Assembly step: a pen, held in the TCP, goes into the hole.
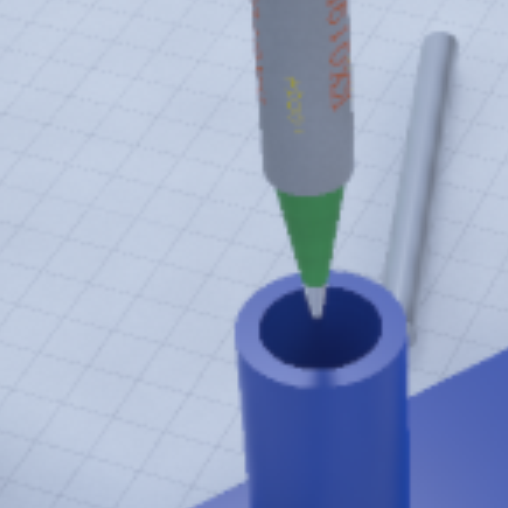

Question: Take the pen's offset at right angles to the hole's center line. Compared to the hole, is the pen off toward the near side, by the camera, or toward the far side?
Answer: Toward the near side, 2.0 mm.
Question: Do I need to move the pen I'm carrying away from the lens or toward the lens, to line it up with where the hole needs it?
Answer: I need to move it away from the lens.
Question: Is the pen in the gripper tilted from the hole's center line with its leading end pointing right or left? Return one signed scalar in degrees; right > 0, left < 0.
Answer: 0
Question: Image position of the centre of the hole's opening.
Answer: (320, 327)
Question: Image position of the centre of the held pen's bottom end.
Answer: (316, 314)
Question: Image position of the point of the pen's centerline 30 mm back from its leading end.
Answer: (305, 93)
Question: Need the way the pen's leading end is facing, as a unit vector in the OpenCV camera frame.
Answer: [0.05, 0.74, 0.67]
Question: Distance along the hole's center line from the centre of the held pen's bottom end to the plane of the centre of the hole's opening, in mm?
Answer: 3.7 mm
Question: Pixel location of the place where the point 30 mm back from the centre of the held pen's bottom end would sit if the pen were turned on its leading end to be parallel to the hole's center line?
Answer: (304, 93)
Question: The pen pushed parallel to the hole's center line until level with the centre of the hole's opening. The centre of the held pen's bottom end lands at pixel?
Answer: (318, 339)
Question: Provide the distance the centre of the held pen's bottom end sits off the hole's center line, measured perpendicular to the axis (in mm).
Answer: 2.0 mm
